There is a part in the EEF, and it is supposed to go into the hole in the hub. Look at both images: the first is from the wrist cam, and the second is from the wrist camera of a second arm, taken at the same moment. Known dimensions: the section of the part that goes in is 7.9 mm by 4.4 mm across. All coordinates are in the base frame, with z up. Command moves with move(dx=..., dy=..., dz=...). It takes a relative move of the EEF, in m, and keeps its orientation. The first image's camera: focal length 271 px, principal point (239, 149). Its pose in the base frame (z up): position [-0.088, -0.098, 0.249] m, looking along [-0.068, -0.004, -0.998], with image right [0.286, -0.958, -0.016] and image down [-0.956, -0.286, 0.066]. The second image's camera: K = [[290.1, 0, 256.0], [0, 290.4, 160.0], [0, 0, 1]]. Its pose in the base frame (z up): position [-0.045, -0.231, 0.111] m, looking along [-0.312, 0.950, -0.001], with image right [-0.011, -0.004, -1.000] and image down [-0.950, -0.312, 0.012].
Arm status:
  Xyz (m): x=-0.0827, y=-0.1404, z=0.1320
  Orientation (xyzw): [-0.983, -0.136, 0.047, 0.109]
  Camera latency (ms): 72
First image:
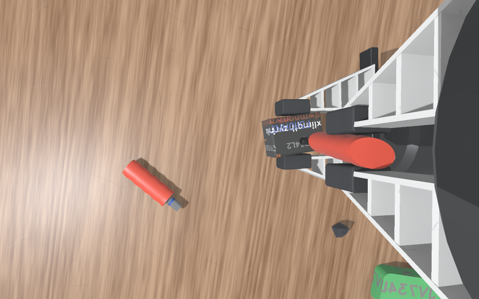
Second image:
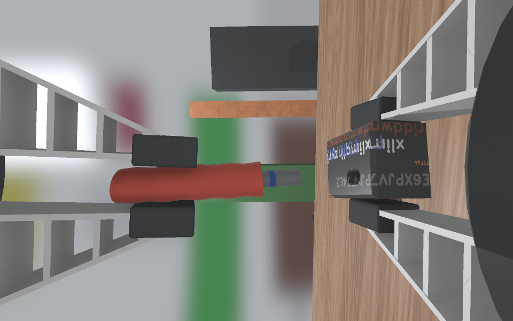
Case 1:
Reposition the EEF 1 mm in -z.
move(dx=0.0000, dy=0.0000, dz=-0.0010)
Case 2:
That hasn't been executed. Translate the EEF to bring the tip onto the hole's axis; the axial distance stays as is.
move(dx=0.0008, dy=-0.0017, dz=-0.0003)
